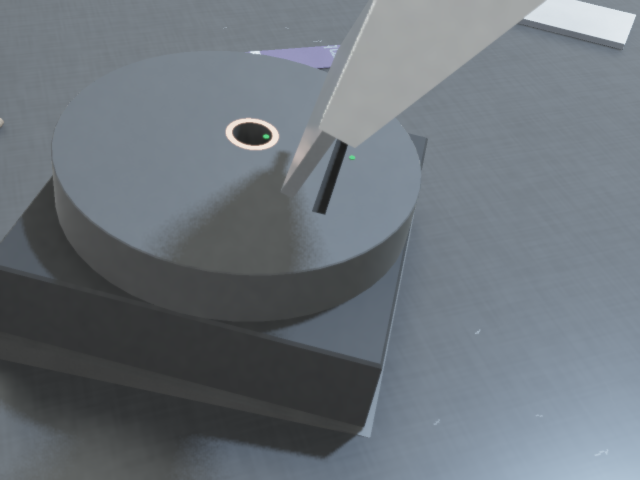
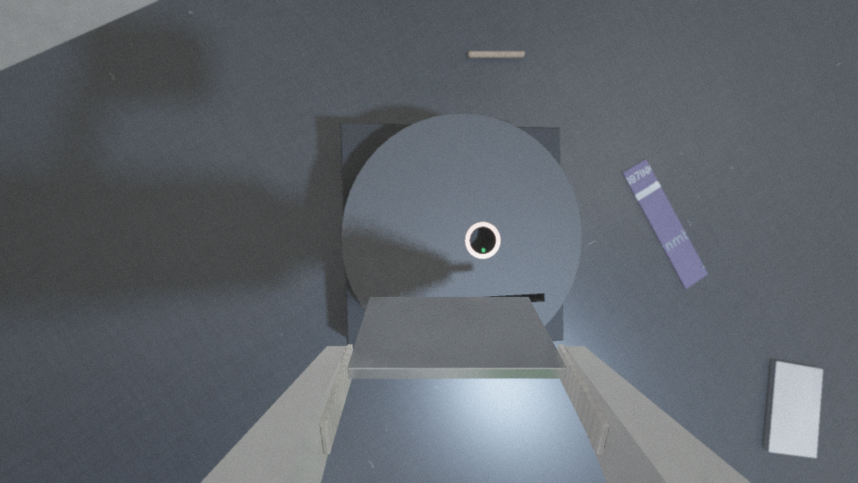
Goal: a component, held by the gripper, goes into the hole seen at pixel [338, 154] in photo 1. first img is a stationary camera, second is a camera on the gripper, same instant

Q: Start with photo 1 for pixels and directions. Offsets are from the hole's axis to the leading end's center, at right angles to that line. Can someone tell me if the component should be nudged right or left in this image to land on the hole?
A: It should be nudged right.

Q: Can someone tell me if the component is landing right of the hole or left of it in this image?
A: It's landing left of it.

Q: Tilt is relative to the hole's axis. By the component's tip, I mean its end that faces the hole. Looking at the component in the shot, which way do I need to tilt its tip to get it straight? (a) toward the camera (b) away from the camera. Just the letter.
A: a

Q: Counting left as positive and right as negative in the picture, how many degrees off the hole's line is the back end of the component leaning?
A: -18°

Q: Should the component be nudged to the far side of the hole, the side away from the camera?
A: Yes

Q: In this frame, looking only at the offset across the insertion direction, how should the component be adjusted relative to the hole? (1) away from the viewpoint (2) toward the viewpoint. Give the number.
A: 1

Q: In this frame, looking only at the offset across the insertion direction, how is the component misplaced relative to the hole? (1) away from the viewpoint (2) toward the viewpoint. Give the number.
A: 2
